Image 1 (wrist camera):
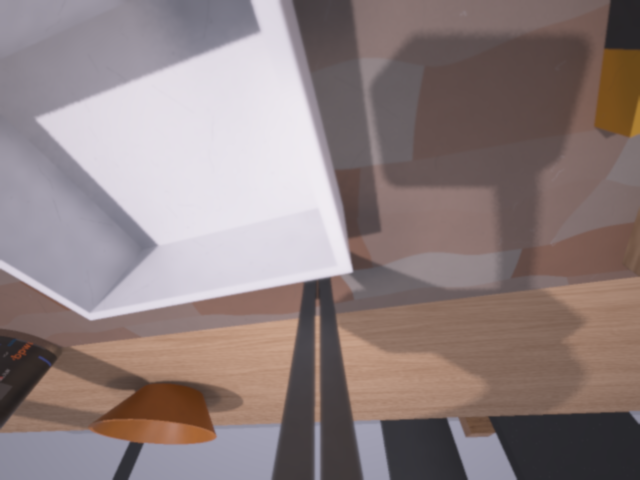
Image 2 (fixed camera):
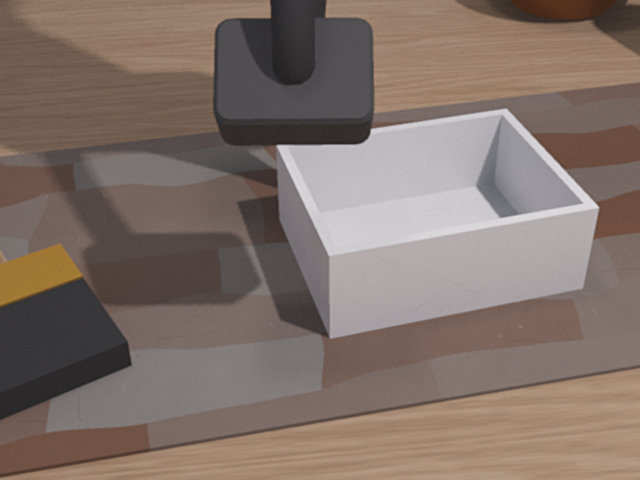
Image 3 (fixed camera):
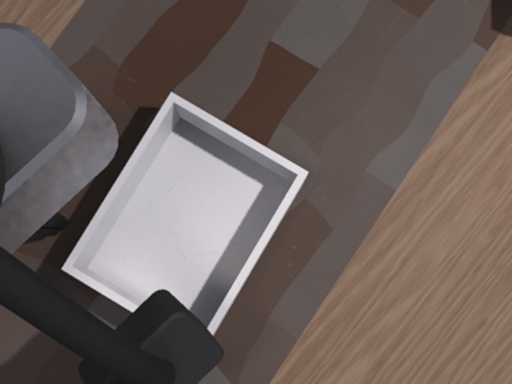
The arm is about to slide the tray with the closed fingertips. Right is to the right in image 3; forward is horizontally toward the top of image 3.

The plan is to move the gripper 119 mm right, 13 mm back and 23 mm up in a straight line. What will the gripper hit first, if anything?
The tray
